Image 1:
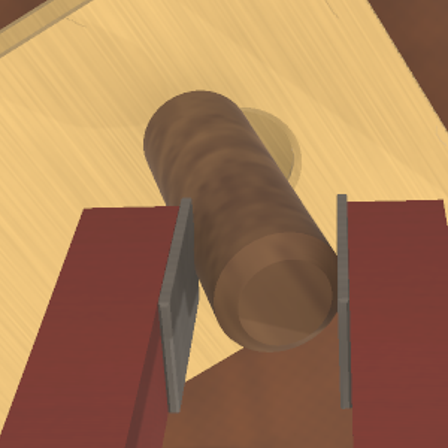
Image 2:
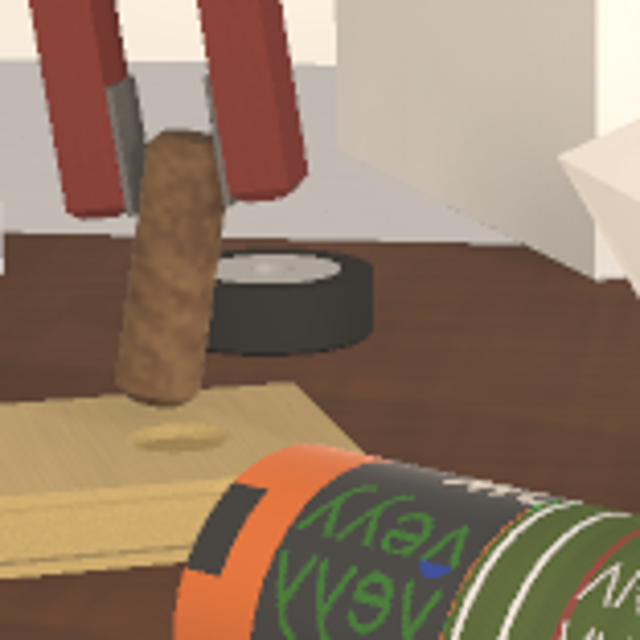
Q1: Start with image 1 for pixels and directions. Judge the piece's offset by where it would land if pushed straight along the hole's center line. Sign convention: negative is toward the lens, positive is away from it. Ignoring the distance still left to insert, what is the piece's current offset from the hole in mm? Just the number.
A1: -6.0

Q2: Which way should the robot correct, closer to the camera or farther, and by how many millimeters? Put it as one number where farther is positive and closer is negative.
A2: +6.0 mm

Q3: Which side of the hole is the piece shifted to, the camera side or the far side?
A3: The camera side, 6.0 mm.

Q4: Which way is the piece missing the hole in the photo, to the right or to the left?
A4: It's missing it to the left.

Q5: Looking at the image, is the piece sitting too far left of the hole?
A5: Yes

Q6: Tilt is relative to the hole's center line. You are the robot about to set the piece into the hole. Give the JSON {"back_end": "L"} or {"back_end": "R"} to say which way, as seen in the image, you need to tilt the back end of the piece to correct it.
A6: {"back_end": "L"}

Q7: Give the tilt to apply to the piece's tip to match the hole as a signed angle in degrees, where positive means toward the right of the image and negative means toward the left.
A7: +9°
